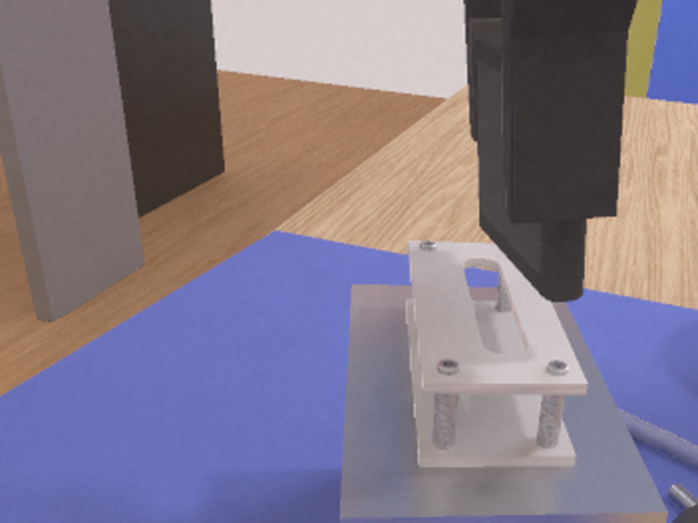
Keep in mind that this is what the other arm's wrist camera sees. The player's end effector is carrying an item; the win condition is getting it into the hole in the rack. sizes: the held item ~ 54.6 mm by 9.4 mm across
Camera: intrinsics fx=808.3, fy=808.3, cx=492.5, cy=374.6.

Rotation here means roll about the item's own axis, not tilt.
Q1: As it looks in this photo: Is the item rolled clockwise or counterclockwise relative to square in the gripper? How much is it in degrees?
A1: 10 deg counterclockwise
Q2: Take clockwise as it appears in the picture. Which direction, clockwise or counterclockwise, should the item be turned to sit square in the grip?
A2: Clockwise
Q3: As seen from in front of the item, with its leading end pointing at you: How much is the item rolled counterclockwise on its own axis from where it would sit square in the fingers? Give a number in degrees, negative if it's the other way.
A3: -10
